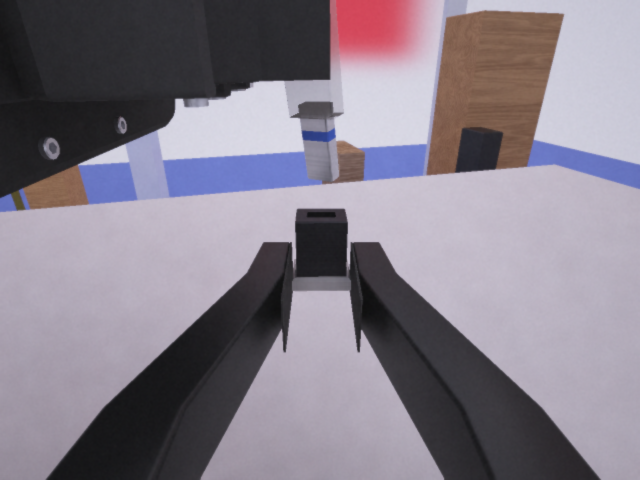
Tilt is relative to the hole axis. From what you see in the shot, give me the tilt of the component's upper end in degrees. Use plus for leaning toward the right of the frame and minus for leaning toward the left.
-6°
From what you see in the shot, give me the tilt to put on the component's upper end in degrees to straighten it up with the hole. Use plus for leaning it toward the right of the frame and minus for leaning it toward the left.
6°
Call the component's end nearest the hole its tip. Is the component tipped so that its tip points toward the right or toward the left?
Its tip points toward the right.
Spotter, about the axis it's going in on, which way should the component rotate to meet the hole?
Counterclockwise
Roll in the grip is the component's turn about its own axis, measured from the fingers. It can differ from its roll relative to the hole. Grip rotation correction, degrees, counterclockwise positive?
+32°
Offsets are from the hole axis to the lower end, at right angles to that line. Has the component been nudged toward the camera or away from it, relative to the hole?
Toward it
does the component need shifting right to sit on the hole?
no
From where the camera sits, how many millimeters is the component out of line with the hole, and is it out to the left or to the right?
0.7 mm, to the right
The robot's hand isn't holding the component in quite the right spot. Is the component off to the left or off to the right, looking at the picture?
It's off to the right.
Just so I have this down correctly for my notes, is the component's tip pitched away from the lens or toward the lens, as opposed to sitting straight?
Away
